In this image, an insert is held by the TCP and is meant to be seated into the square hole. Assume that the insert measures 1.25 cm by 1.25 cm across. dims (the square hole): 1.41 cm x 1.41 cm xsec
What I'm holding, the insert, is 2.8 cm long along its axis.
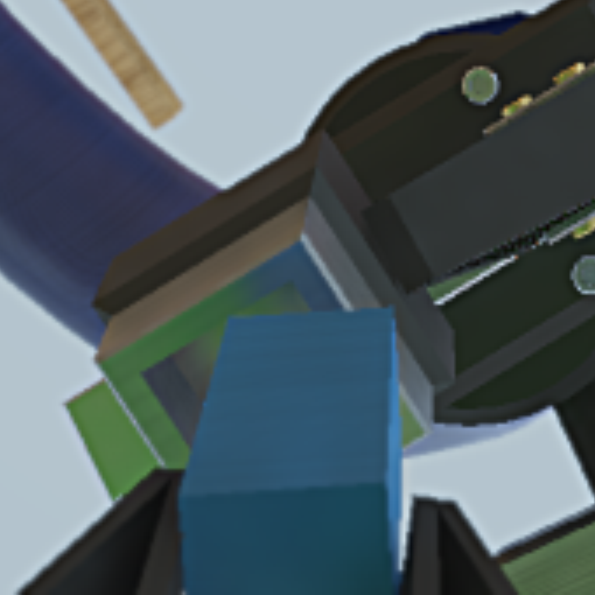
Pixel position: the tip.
(315, 392)
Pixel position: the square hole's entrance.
(262, 399)
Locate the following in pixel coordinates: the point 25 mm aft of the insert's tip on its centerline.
(292, 567)
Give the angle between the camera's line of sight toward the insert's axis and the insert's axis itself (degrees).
24°
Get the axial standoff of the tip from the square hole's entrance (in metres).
0.006 m
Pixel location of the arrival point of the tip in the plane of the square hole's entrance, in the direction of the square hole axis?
(320, 357)
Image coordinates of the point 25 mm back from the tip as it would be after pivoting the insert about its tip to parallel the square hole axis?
(292, 567)
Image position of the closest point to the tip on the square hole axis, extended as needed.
(255, 435)
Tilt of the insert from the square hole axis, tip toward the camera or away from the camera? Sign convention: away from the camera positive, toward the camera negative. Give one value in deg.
0
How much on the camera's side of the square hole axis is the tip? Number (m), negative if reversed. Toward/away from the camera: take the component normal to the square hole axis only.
0.004
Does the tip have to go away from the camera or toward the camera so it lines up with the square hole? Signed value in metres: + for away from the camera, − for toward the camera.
0.004
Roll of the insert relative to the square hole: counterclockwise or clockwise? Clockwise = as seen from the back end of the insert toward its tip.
Clockwise
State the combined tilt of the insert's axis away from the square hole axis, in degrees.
0°
